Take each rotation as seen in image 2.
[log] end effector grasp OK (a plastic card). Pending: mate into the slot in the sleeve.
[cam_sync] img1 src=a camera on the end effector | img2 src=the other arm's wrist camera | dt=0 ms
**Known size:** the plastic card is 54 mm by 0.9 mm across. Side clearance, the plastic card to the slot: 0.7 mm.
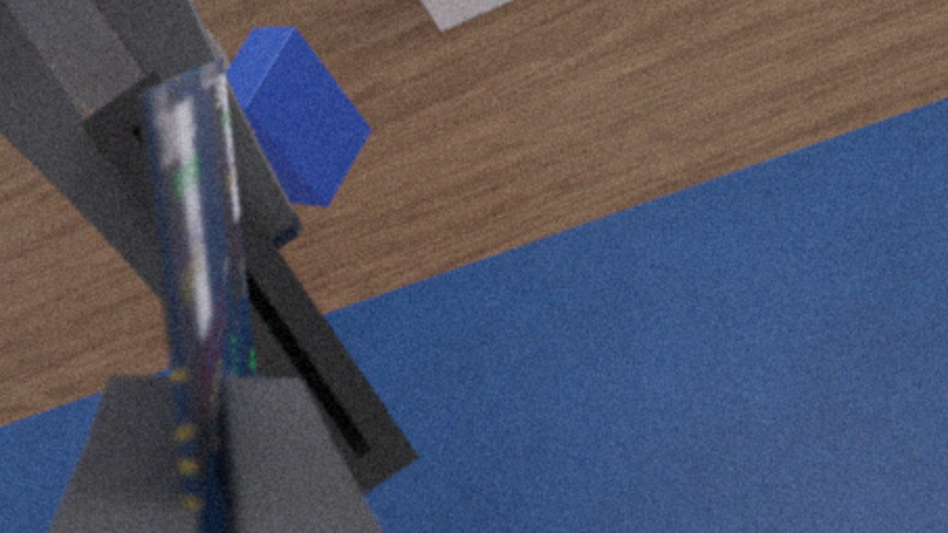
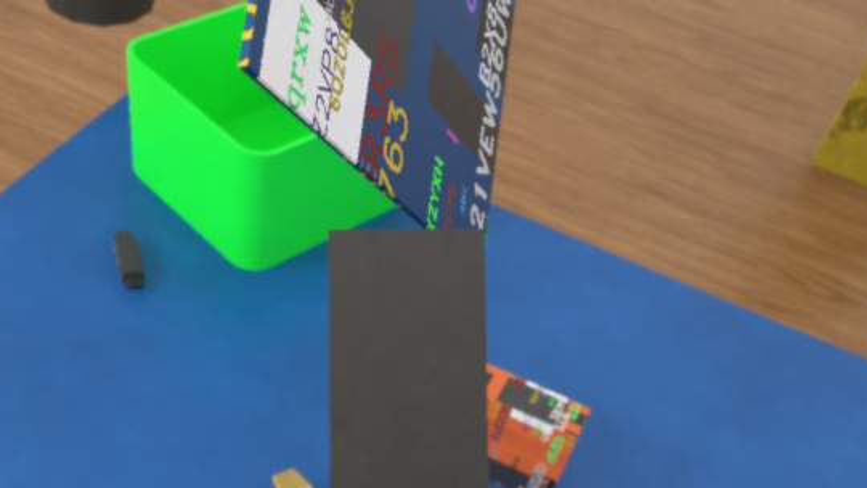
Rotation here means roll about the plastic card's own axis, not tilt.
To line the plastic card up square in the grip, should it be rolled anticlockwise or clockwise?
anticlockwise
